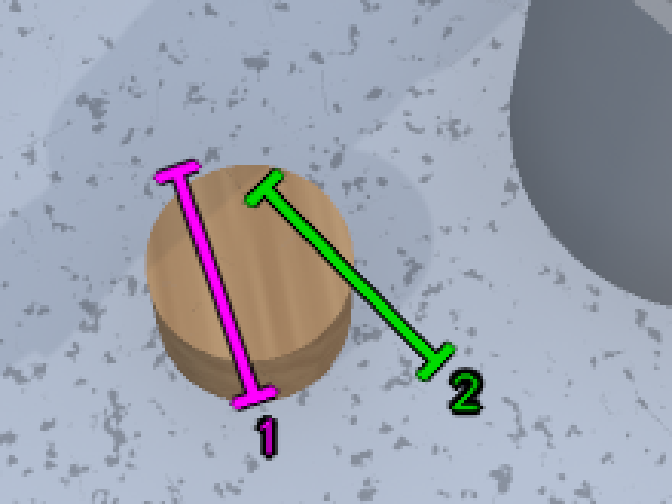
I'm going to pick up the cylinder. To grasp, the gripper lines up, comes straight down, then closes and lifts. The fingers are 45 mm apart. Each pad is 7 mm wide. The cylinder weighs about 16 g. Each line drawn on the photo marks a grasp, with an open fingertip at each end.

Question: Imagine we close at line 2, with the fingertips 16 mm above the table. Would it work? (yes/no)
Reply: no
